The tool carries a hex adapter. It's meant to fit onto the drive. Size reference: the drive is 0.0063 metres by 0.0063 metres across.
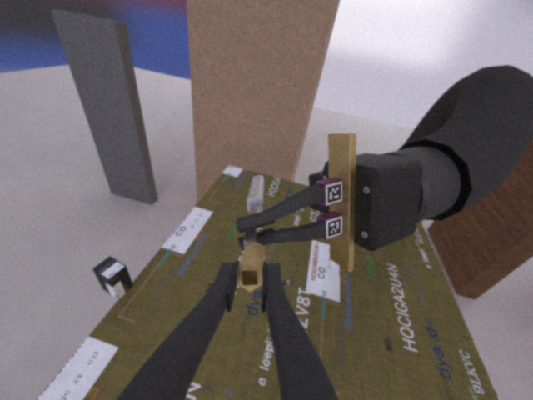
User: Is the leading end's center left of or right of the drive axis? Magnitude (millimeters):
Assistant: 4 mm right
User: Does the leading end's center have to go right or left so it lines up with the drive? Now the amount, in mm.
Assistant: 4 mm left
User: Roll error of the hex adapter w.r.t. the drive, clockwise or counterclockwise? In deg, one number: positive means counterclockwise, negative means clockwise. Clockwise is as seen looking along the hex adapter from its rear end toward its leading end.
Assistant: -4
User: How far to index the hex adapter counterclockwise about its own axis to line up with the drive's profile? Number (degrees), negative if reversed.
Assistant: +4
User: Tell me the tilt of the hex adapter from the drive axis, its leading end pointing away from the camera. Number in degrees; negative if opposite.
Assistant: +11
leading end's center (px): (255, 251)
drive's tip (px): (249, 245)
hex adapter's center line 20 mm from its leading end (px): (252, 266)
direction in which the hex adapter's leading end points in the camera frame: [0.03, -0.13, 0.99]
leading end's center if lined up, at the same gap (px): (248, 250)
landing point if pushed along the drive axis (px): (256, 246)
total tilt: 12 degrees
